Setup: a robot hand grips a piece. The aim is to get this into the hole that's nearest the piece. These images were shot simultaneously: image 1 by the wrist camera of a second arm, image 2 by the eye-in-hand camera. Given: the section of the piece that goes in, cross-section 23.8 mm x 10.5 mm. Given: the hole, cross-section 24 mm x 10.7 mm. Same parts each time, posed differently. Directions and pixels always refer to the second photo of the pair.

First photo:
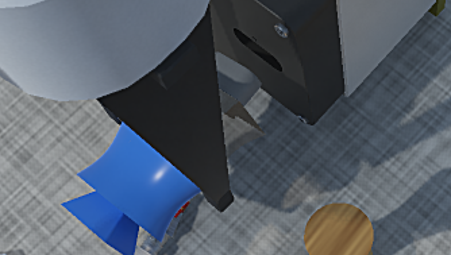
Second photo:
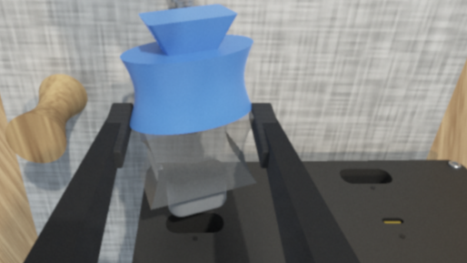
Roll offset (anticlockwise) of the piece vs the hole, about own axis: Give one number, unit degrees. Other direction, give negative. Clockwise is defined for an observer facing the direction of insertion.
17
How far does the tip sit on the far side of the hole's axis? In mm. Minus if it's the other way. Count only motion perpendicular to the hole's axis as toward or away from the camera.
1.4
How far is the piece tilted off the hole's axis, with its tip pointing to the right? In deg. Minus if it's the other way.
2
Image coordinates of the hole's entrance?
[194, 222]
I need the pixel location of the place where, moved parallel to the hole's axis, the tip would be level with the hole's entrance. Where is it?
[197, 220]
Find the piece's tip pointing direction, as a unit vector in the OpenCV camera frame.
[0.05, 0.90, 0.43]

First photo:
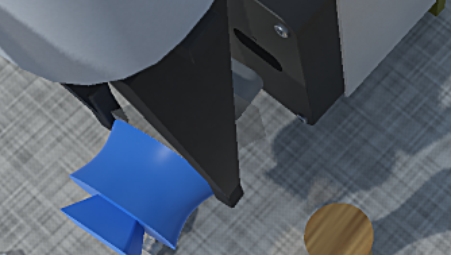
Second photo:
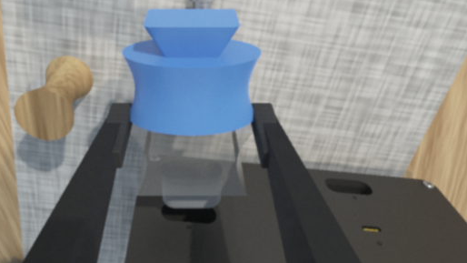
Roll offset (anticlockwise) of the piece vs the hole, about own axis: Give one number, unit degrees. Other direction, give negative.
0
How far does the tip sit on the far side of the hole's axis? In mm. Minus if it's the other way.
-2.4
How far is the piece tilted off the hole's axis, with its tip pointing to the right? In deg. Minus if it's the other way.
7
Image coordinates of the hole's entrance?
[189, 212]
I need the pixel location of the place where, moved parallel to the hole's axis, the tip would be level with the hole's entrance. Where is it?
[188, 216]
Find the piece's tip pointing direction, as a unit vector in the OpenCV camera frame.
[0.00, 0.86, 0.51]
